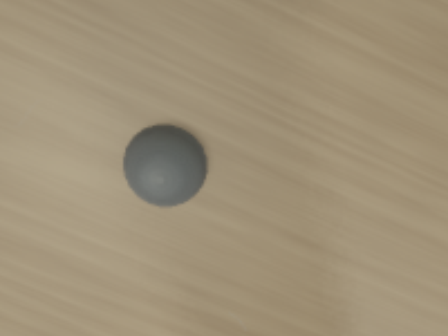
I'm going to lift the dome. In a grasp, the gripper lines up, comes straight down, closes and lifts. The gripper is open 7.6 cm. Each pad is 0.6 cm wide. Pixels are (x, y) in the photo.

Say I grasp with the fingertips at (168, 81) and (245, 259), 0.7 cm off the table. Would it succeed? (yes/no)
no
